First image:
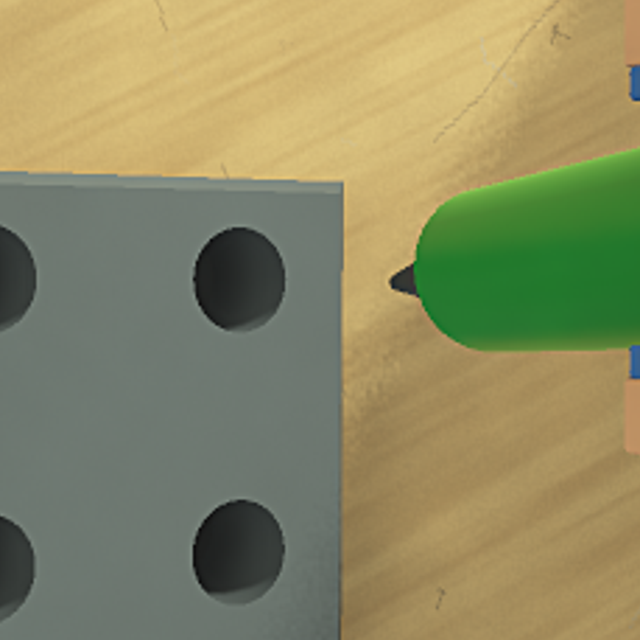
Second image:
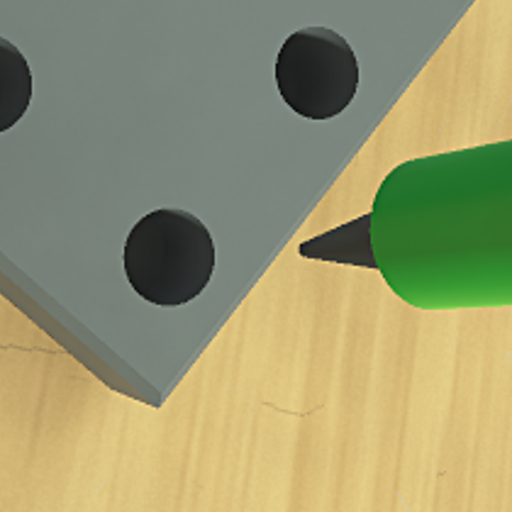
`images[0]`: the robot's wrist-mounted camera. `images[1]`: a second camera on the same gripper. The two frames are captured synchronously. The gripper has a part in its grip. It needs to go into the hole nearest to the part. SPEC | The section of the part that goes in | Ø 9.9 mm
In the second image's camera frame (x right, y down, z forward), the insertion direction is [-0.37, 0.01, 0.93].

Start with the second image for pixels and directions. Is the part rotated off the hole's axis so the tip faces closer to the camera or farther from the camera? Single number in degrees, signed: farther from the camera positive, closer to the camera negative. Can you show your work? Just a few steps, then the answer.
Tip at [304, 249]
30 mm back along its center line: [467, 228]
If it were straight, that would be at [430, 257]
The difference has a component of 37.7 px farther from the camera
At about 7.68 px/mm, that's 37.7 / 7.68 = 4.9 mm
Its back end leans asin(4.9 / 30) = 9° that way, so its tip points closer to the camera
Answer: -9
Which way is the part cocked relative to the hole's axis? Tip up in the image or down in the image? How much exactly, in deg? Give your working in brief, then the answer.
Tip at [304, 249]
30 mm back along its center line: [467, 228]
If it were straight, that would be at [430, 257]
The difference has a component of 32.0 px up in the image
At about 9.02 px/mm, that's 32.0 / 9.02 = 3.5 mm
Its back end leans asin(3.5 / 30) = 7° that way, so its tip points down in the image
Answer: Down, 7°
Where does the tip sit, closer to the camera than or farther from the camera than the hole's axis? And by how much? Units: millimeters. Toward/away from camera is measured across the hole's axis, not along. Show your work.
The second image: tip at [304, 249], hole at [169, 257]
The first image: tip at [396, 282], hole at [240, 279]
Let g be the gap along the axis, d the offset away from the second image's camera, and s the offset downward in the second image
s ≈ -2.6 mm
In the second image it looks 17.6 mm out along the axis: 0.37 g + 0.93 d + 0.02 s = 17.6
In the first image it looks 19.0 mm out along the axis: 0.5 g - 0.52 d + 0.7 s = 19.0
Solving: g = 43.4 mm, d = 1.7 mm
Answer: Farther, 1.7 mm
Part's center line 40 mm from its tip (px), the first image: [574, 258]
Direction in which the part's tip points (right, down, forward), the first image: [-0.16, 0.06, 0.99]
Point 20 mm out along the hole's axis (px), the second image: [218, 261]
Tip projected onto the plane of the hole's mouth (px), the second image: [180, 242]
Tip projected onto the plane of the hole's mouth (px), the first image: [222, 281]
